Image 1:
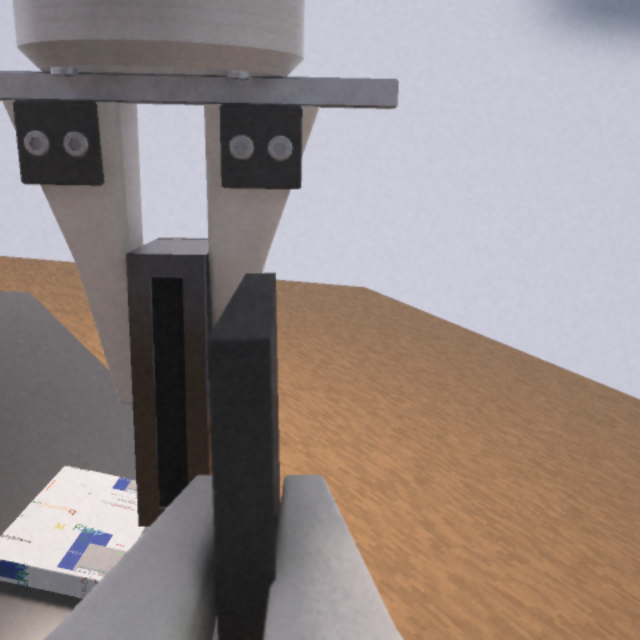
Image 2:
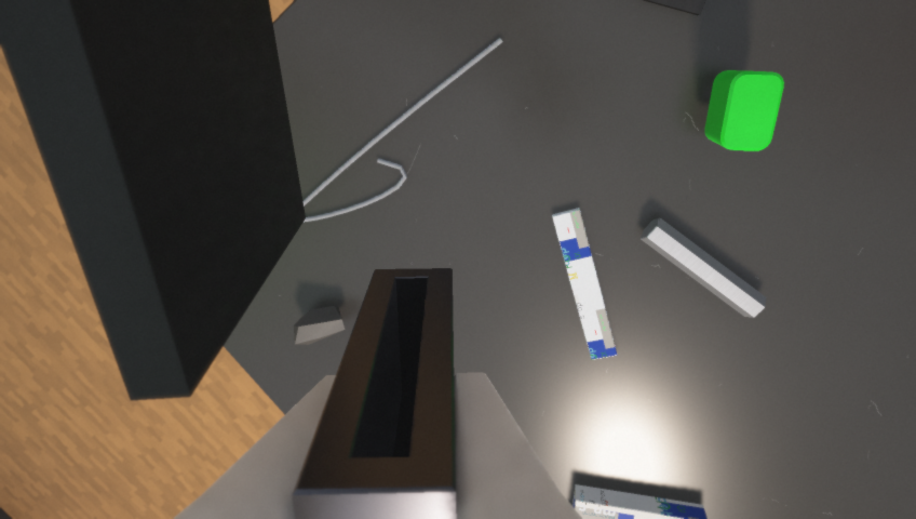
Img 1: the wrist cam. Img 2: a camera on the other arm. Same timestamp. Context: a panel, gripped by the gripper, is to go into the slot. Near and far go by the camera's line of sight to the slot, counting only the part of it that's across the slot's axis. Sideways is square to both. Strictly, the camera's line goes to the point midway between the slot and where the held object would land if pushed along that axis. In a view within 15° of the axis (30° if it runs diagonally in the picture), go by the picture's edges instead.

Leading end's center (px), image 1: (263, 402)
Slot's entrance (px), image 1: (170, 397)
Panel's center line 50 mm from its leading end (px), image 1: (254, 506)
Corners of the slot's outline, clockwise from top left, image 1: (150, 278), (181, 278), (187, 507), (159, 507)
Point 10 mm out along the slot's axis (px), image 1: (160, 413)
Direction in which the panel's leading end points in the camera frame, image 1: [-0.05, -0.16, 0.99]
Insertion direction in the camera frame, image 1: [-0.01, -0.23, 0.97]
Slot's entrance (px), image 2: (400, 340)
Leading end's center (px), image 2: (245, 281)
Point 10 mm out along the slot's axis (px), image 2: (397, 284)
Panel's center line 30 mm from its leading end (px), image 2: (197, 71)
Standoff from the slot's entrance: 12.3 mm
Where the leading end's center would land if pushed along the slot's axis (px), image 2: (257, 353)
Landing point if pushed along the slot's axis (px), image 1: (267, 384)

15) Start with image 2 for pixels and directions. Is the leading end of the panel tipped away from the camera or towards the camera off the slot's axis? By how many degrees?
Away, 3°

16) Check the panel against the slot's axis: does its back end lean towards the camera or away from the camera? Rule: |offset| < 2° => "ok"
Towards

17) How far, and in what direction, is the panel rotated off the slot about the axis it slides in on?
2 degrees counterclockwise

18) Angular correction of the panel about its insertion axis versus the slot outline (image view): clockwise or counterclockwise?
clockwise

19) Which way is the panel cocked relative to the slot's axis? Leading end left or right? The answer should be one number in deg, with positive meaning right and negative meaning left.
3

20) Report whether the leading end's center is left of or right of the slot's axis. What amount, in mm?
Left, 22.6 mm

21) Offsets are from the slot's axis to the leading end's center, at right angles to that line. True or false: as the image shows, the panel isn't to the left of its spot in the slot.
False
